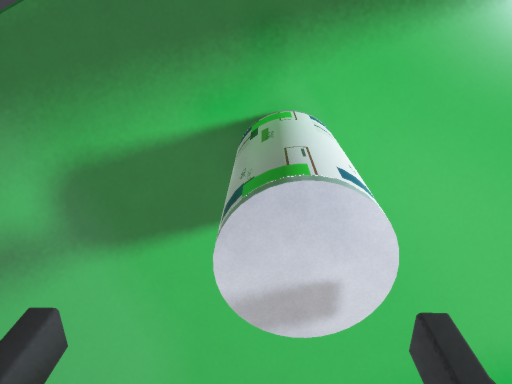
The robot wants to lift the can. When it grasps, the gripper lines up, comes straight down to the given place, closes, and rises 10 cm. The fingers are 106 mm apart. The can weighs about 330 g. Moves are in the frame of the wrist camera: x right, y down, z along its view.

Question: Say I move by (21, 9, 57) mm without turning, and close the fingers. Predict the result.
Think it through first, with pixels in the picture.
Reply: Open fingertips: (172, 303) and (404, 306)
Their height above the table: 97 mm
Way in: clear.
The fingers overlap it by 25 mm from their tips.
They only catch its edge, so the first finger pushes it aside.
Answer: A finger catches its edge, and pushes it aside.

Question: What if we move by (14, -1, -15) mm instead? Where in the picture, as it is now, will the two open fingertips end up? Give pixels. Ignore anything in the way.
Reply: (89, 343) and (489, 349)

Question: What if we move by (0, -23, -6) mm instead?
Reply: (54, 257) and (420, 261)
